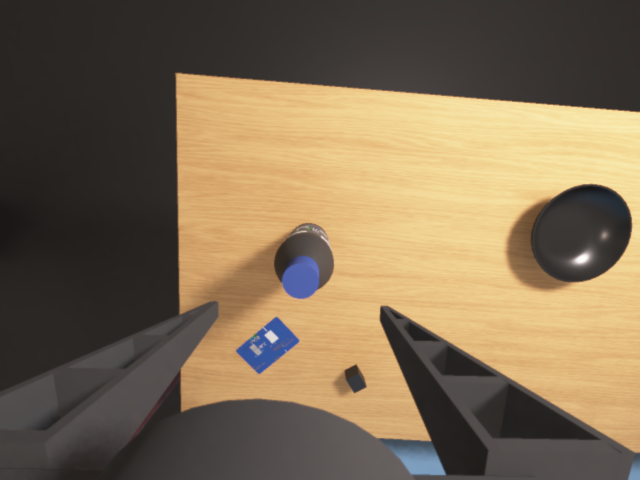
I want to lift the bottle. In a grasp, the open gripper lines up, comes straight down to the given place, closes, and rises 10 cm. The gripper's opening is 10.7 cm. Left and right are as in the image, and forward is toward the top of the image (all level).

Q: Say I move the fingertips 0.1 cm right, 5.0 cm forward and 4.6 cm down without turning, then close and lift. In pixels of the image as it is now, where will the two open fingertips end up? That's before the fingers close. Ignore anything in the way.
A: [238, 226] and [369, 229]

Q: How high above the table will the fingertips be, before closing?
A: 14.9 cm

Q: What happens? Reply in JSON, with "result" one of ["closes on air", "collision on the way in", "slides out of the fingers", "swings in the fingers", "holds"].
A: {"result": "closes on air"}

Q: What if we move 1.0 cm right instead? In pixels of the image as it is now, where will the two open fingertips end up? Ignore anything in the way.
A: [234, 308] and [395, 312]

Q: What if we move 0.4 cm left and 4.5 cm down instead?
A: [235, 285] and [362, 288]

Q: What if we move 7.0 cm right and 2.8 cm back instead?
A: [324, 346] and [479, 350]

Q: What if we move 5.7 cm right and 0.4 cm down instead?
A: [304, 305] and [460, 309]
